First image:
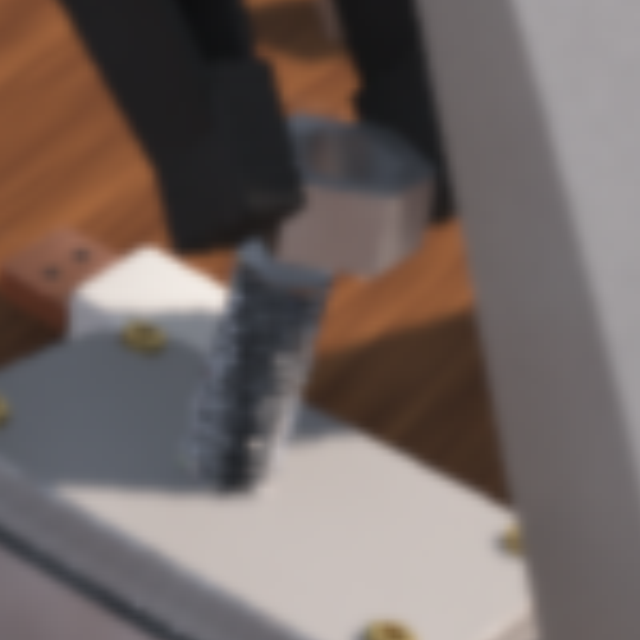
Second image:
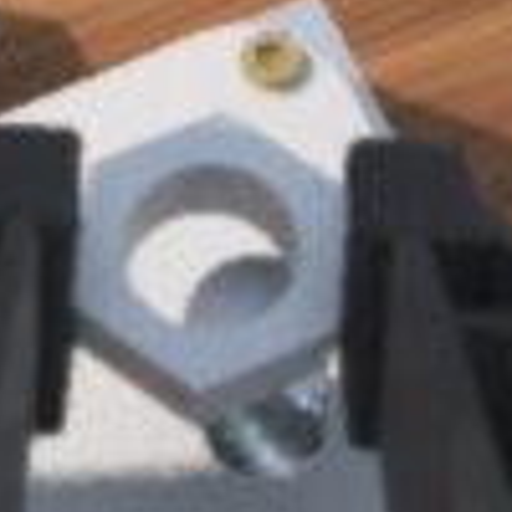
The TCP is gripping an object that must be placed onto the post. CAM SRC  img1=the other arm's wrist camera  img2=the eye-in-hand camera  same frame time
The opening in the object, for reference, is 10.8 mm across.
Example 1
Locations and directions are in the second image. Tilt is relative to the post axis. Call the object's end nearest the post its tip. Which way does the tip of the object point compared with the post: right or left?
Left

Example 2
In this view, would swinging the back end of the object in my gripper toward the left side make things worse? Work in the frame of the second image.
No

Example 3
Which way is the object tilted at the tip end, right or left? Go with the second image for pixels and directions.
Left

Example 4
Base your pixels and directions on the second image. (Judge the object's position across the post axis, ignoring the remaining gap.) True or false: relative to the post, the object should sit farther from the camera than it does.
False

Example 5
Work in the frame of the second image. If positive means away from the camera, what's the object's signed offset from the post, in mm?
+1.1 mm

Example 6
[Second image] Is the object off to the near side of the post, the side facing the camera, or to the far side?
far

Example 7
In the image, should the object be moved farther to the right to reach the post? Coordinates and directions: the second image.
Yes

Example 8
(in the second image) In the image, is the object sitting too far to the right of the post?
No

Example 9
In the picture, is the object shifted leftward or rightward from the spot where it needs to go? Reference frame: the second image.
It's shifted leftward.
